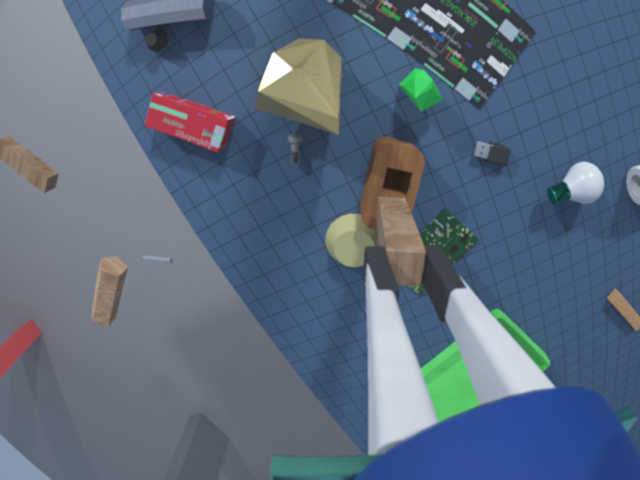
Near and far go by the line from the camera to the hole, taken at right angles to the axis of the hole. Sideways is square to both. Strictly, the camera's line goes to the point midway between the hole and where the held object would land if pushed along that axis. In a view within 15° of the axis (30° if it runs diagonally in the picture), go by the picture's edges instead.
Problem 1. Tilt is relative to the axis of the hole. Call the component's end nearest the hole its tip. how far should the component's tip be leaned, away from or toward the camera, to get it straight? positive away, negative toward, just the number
-2.5°
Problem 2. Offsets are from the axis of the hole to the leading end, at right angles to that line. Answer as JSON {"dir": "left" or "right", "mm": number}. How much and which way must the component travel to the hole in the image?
{"dir": "right", "mm": 11.8}
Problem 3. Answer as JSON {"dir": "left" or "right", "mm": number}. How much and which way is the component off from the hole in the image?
{"dir": "left", "mm": 11.8}
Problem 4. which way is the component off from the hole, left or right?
left
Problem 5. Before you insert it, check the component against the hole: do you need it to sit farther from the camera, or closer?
Closer
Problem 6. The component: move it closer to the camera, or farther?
Closer
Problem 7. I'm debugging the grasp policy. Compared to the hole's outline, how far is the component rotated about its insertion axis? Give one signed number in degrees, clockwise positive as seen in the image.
-9.7°
